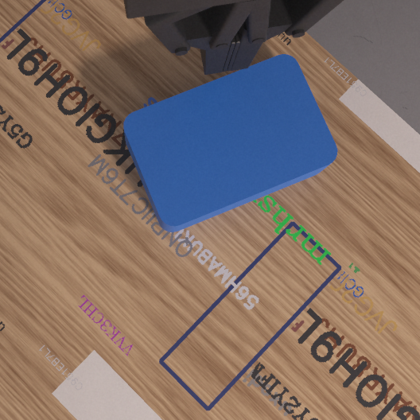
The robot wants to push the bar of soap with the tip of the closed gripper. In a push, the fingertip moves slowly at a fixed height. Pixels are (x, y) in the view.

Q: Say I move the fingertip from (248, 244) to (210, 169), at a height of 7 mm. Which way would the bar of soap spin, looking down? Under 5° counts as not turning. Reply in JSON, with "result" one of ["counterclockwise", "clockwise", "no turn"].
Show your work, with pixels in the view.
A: In the view, it goes mostly up.
The center of mass is at (227, 144).
The push's line passes left of the center of mass.
Pushing up, left of the center of mass, turns it clockwise.
Answer: {"result": "clockwise"}
